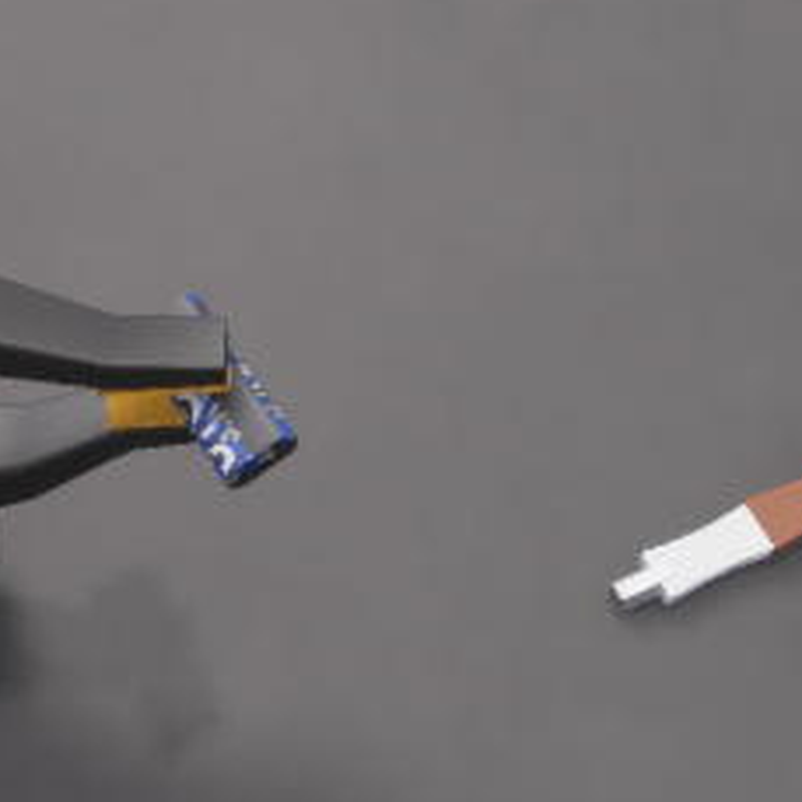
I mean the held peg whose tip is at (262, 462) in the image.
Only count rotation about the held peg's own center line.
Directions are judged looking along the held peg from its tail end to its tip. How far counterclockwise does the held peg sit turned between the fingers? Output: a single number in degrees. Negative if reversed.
-15
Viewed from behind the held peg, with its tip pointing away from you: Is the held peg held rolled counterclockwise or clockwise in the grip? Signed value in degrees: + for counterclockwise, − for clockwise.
-15
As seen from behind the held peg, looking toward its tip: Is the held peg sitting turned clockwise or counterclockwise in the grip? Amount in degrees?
clockwise, 15°
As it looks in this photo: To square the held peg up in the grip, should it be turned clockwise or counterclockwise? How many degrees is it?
clockwise, 15°
